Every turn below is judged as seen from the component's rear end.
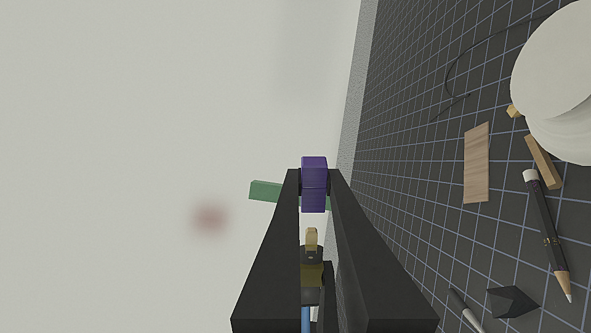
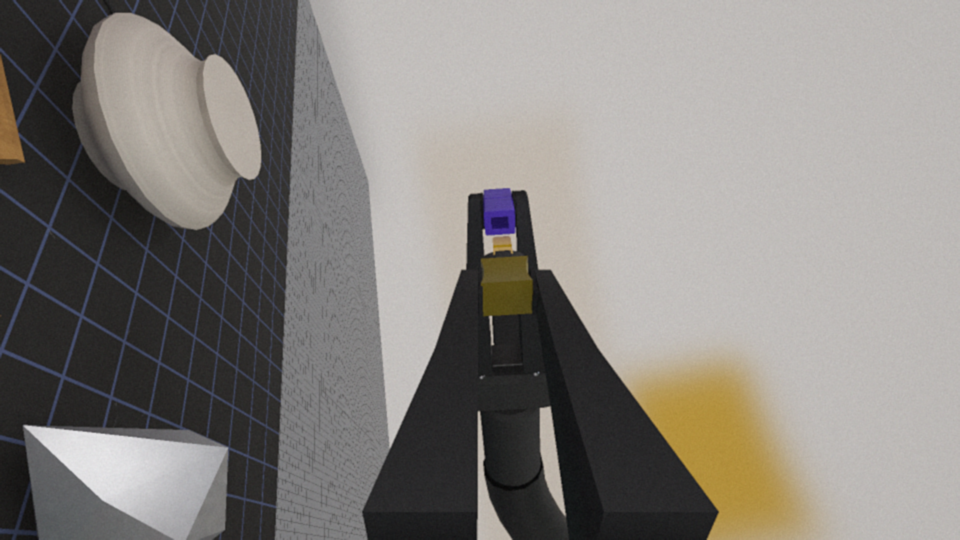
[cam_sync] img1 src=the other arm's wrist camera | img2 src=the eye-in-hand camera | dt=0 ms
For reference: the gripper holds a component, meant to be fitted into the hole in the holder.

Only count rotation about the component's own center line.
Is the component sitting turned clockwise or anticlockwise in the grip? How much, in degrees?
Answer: anticlockwise, 4°
